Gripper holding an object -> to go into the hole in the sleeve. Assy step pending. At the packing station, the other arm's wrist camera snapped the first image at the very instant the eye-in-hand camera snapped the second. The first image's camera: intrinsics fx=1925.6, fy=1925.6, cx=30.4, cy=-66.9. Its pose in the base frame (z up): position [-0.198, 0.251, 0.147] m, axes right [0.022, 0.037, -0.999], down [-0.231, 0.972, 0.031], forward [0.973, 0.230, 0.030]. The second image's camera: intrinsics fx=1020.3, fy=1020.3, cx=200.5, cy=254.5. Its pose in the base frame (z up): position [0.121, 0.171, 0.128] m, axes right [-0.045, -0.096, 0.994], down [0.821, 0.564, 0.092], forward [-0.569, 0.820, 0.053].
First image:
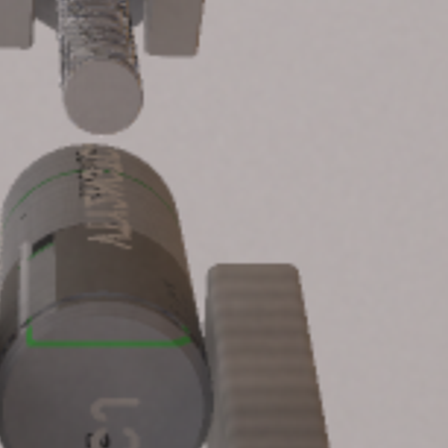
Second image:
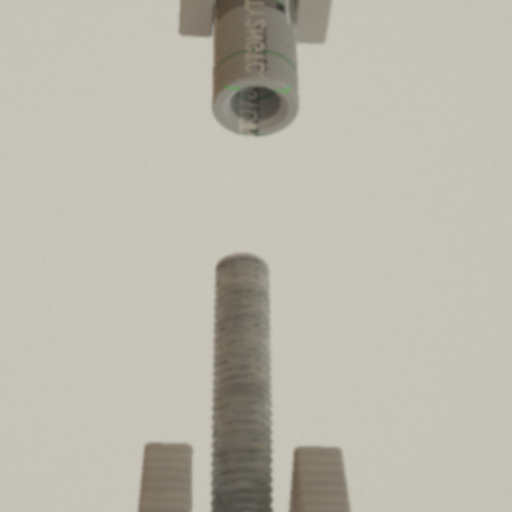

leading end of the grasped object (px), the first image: (102, 97)
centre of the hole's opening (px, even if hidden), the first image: (89, 227)
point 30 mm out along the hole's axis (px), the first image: (81, 127)
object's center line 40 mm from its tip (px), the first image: (92, 6)
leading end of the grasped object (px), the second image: (242, 267)
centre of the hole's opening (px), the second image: (255, 109)
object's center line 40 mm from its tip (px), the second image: (241, 477)
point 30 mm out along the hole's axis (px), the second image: (256, 229)
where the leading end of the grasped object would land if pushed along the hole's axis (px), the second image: (242, 106)
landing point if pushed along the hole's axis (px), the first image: (116, 222)
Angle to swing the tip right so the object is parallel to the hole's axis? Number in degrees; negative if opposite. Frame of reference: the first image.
0.0
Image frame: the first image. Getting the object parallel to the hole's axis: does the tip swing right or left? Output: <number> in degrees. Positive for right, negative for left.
0.0
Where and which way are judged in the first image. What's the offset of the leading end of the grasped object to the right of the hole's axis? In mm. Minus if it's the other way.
3
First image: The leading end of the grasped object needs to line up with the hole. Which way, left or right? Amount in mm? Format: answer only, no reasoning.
left, 3 mm
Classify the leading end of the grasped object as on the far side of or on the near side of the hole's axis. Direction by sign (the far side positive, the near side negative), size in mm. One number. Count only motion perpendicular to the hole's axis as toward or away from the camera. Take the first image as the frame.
0
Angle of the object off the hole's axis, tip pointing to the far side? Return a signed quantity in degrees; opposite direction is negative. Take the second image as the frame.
0.0
